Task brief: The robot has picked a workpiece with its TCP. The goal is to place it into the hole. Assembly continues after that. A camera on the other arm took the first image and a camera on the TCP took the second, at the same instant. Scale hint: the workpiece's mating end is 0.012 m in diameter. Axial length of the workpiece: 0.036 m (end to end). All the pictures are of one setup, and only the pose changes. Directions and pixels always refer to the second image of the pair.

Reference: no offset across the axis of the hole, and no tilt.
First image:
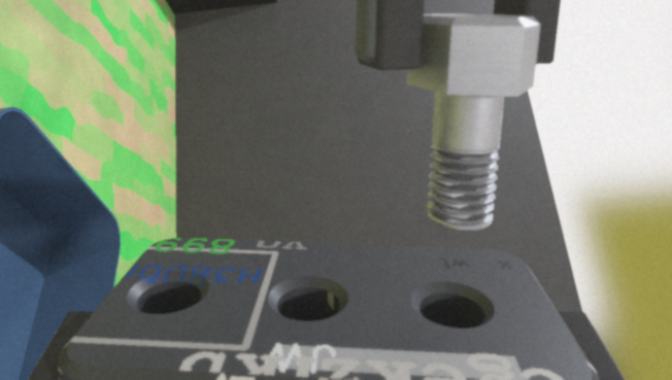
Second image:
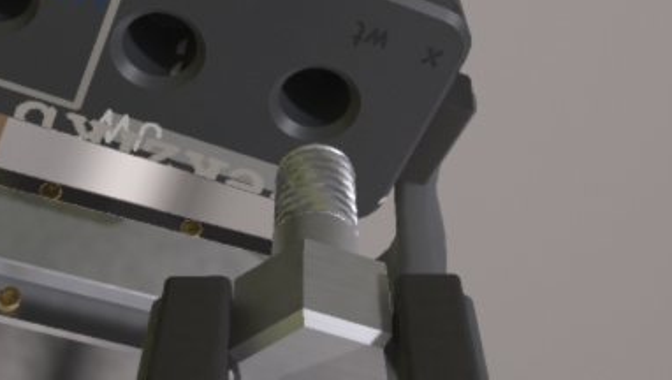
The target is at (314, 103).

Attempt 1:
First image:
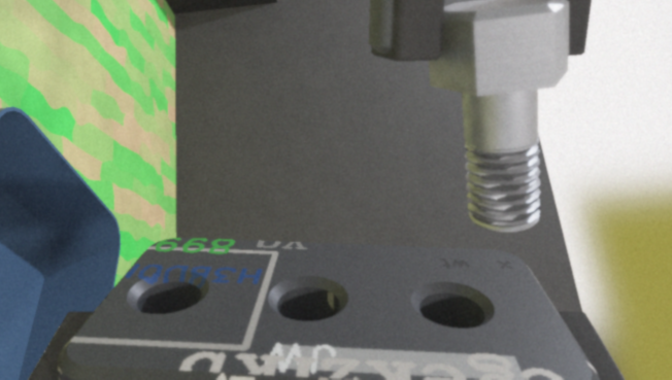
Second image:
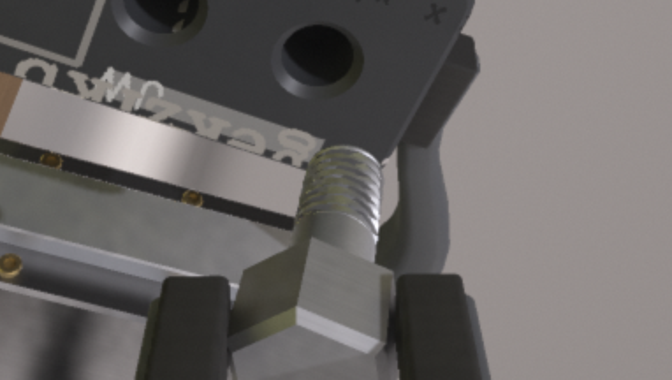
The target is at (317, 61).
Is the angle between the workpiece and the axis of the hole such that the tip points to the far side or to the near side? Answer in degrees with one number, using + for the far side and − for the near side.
0
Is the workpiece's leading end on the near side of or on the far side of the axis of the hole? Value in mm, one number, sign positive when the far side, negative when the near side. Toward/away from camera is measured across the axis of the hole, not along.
+7
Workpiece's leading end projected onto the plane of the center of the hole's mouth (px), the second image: (341, 95)

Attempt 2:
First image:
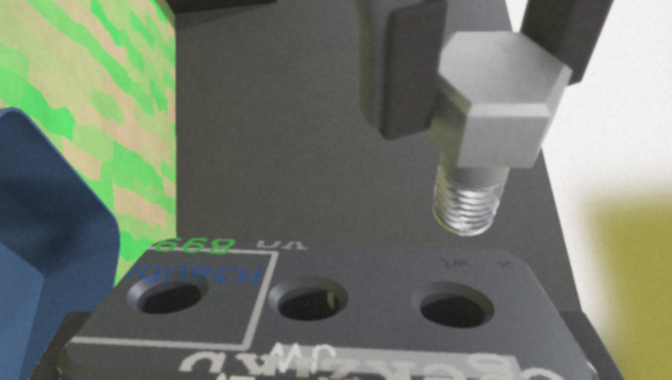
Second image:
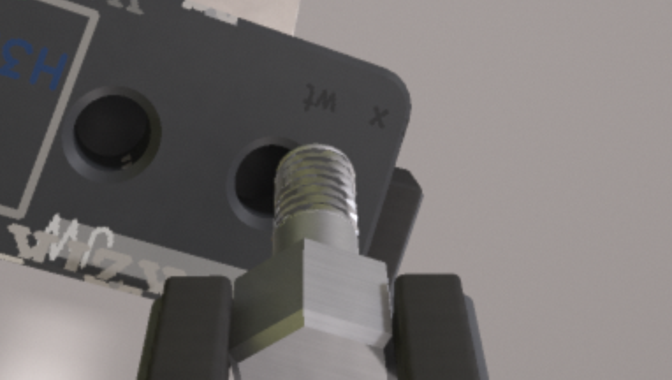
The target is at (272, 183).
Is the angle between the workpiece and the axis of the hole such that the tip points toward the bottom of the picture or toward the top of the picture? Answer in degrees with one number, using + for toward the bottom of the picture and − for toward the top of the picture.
-29
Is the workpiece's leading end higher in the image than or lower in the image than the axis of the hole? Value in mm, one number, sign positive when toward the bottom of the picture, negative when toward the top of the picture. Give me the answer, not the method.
-5
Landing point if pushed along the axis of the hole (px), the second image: (292, 154)

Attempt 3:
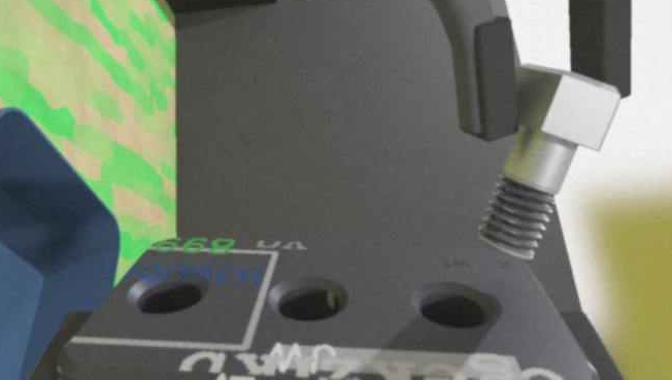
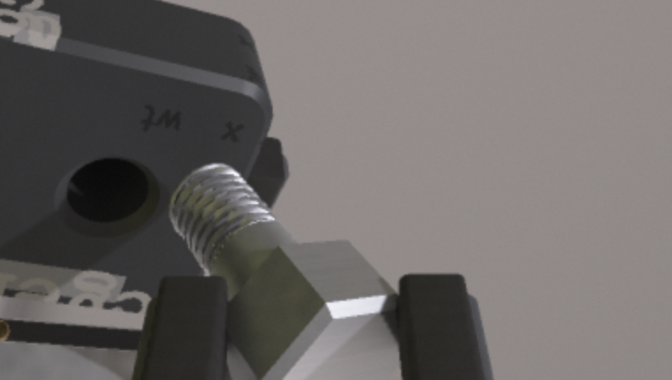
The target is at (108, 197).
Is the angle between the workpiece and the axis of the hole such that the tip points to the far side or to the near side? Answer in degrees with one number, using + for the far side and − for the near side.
+1
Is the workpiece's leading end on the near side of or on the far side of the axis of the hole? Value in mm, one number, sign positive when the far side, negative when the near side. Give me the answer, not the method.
-4
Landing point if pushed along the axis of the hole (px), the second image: (199, 163)

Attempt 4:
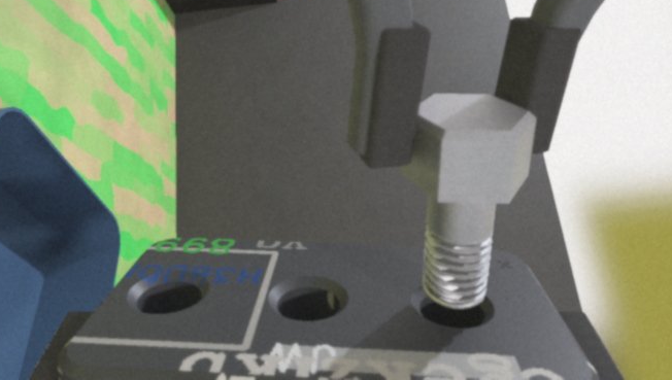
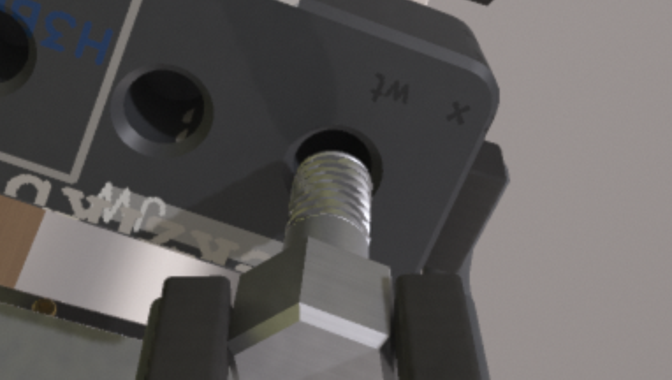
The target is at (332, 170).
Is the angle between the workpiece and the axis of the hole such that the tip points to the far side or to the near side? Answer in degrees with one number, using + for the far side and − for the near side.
-8
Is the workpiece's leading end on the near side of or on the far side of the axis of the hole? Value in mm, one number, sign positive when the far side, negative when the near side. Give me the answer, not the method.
0
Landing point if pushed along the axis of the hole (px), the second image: (332, 170)

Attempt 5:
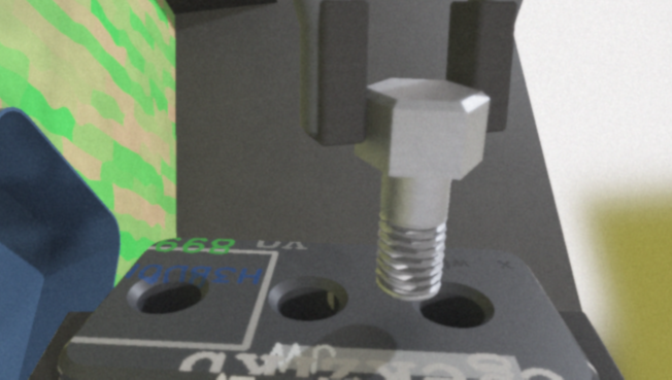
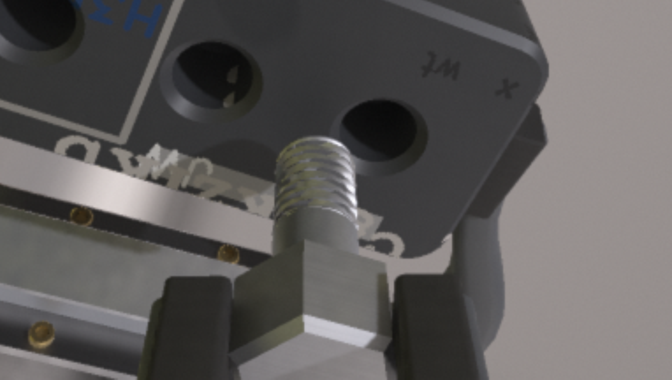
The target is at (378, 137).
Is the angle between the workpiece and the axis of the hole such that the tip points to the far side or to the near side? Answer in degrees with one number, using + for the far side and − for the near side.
-3
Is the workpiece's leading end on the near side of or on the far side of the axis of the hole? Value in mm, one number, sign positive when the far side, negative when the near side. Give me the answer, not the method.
-1
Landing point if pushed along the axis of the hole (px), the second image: (315, 137)
